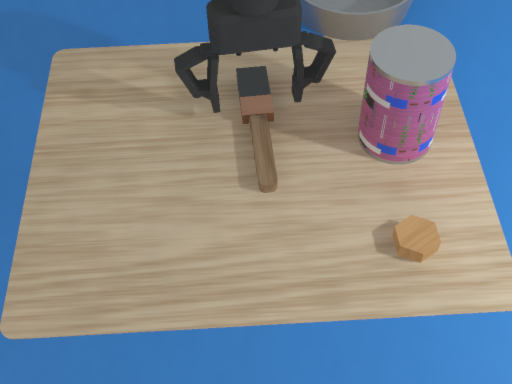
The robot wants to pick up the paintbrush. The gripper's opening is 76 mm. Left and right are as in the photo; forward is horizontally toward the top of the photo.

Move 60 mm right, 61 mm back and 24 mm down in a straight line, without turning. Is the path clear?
No
